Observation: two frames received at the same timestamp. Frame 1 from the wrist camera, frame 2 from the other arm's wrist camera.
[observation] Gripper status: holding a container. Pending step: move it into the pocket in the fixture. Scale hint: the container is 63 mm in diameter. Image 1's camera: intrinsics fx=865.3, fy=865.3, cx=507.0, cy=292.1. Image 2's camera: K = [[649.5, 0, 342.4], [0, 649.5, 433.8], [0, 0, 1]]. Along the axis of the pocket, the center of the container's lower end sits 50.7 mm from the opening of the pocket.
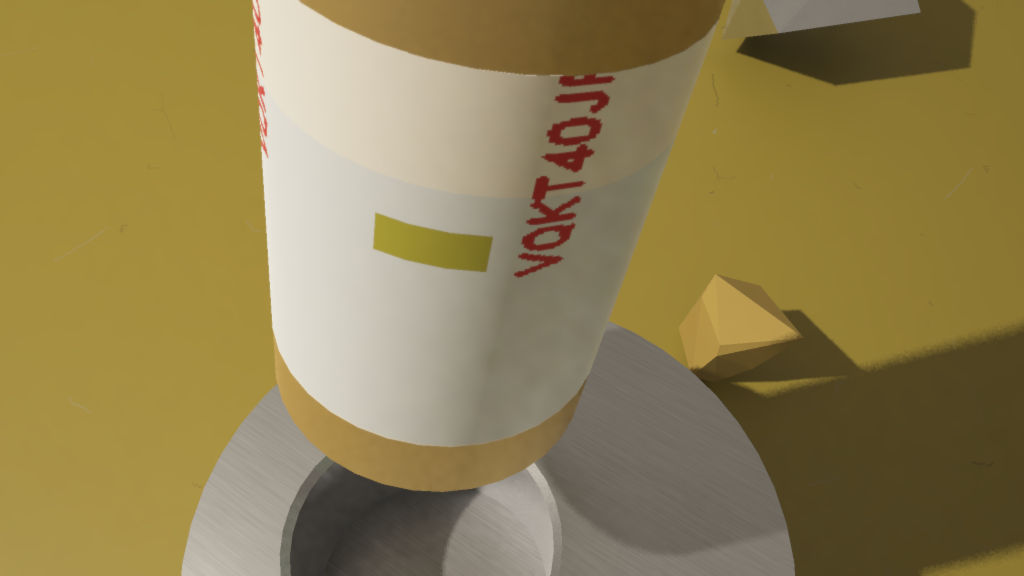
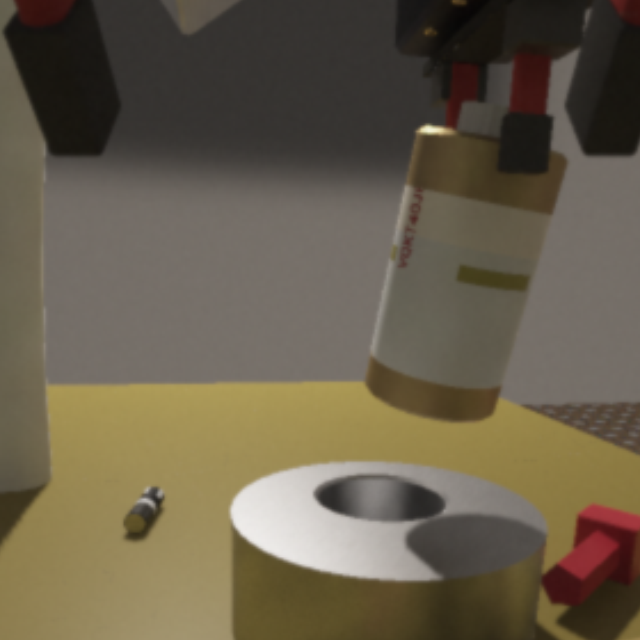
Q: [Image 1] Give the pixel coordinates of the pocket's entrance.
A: (421, 538)
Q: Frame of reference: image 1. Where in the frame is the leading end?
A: (431, 362)
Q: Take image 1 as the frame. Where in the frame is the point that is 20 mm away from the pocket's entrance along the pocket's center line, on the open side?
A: (414, 506)
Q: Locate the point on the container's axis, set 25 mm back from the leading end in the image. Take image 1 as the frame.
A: (443, 280)
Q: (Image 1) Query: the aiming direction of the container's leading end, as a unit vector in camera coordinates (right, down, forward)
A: [-0.16, 0.68, 0.72]
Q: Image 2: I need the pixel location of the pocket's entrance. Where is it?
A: (381, 495)
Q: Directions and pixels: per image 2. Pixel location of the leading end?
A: (428, 398)
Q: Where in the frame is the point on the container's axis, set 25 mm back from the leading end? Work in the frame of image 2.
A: (440, 348)
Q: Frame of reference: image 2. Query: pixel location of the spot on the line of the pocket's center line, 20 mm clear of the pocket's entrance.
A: (383, 457)
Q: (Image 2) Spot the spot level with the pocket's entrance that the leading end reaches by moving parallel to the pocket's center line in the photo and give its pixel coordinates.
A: (421, 498)
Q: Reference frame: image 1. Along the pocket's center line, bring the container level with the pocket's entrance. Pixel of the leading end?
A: (445, 465)
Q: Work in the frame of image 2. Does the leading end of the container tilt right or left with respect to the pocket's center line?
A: Left
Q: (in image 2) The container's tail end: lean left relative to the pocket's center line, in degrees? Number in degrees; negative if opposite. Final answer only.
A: -9.4
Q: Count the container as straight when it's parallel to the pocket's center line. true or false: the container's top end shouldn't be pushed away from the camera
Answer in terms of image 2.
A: false
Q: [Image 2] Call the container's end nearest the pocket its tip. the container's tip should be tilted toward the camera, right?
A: yes
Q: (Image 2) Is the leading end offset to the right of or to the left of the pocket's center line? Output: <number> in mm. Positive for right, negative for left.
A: 19.7
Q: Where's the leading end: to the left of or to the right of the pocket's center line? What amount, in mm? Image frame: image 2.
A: 19.7 mm right
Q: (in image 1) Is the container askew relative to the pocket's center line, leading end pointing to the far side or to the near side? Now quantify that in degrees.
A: 5.1° to the near side
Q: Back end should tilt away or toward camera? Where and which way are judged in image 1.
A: toward
